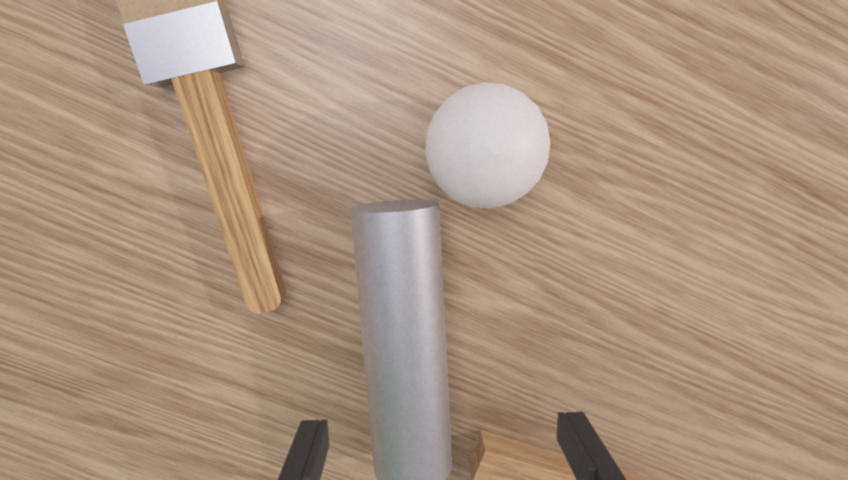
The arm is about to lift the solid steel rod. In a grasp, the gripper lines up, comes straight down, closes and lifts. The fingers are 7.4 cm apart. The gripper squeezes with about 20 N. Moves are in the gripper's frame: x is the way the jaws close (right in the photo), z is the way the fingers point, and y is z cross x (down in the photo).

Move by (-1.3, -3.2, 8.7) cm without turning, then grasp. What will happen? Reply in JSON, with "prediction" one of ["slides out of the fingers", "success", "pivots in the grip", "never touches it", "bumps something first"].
{"prediction": "pivots in the grip"}

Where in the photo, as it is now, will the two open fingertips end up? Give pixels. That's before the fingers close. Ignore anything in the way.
(329, 265) and (478, 261)

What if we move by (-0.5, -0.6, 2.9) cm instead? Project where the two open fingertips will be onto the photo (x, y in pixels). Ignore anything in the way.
(327, 372) and (520, 367)

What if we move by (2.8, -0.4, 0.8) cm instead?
(413, 406) and (629, 399)

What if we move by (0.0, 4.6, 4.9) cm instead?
(354, 455) and (518, 449)

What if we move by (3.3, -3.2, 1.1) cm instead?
(426, 322) and (645, 316)

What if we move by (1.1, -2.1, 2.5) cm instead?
(367, 337) and (568, 332)

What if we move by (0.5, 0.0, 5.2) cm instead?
(361, 357) and (530, 353)

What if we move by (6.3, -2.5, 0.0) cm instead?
(524, 356) and (756, 350)
